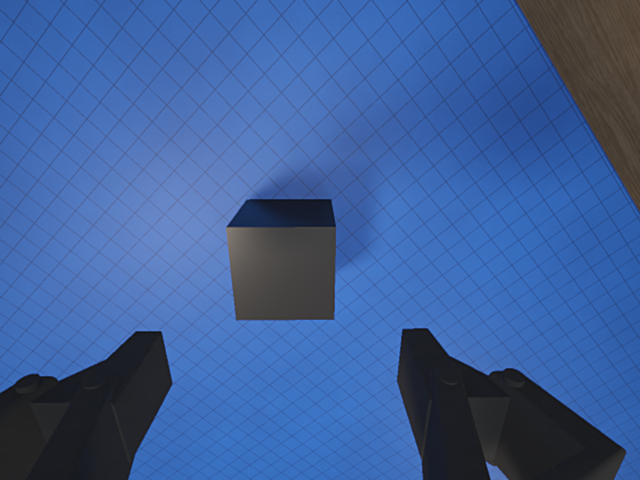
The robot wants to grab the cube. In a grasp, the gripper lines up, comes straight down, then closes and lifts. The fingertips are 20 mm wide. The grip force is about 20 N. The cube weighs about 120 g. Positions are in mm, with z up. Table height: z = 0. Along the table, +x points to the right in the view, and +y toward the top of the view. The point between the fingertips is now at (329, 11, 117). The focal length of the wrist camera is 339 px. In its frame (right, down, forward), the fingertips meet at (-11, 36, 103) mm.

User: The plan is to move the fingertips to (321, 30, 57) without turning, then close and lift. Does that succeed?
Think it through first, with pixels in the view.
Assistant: Open fingertips: (196, 231) and (354, 230)
Their height above the table: 57 mm
Way in: clear.
Between the pads: nothing. They close 6 mm short of it.
Answer: No

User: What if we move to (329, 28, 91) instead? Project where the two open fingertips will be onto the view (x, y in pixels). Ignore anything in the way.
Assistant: (189, 271) and (386, 269)

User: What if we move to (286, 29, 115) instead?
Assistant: (6, 306) and (253, 303)
